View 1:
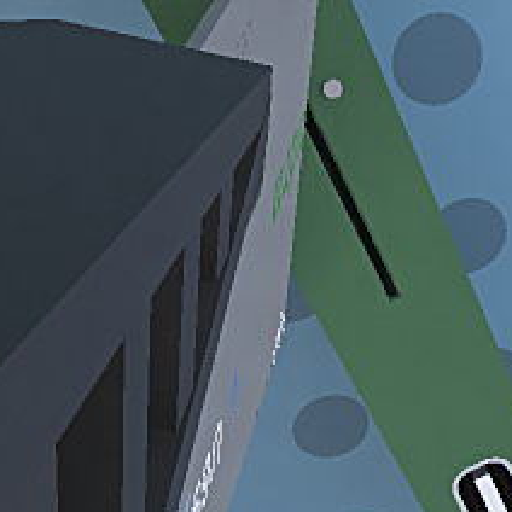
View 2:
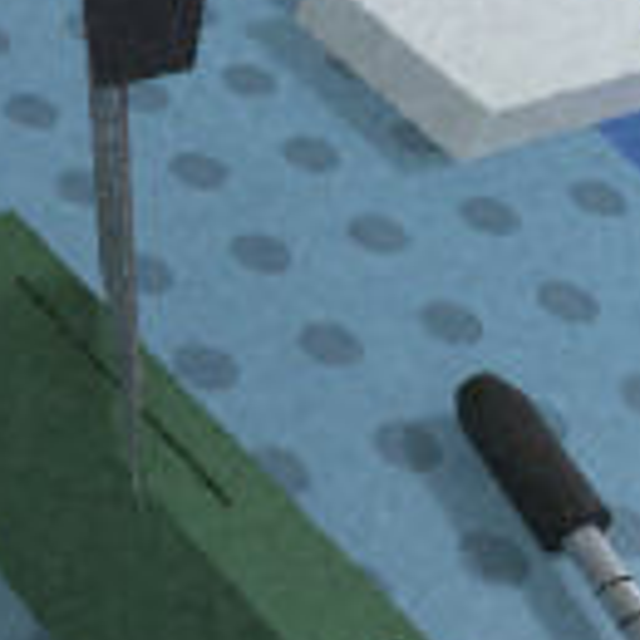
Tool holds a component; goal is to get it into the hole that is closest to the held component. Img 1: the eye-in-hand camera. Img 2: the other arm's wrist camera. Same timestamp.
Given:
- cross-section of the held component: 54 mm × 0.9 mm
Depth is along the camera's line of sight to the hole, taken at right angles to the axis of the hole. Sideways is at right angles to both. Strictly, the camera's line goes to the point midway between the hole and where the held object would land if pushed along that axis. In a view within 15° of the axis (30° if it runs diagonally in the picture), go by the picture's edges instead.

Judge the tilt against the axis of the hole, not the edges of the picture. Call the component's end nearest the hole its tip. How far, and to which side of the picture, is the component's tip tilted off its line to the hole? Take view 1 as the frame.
17° to the right

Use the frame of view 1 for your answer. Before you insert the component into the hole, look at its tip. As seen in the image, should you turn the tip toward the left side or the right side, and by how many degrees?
The left side, 17 degrees

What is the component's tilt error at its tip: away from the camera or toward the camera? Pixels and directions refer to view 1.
The tip is off by 10° away from the camera.

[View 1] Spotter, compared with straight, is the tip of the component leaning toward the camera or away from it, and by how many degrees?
Away from the camera, 10°

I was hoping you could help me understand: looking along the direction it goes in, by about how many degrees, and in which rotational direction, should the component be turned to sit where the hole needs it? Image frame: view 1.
31° counterclockwise

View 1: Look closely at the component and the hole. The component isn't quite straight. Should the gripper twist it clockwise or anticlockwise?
anticlockwise
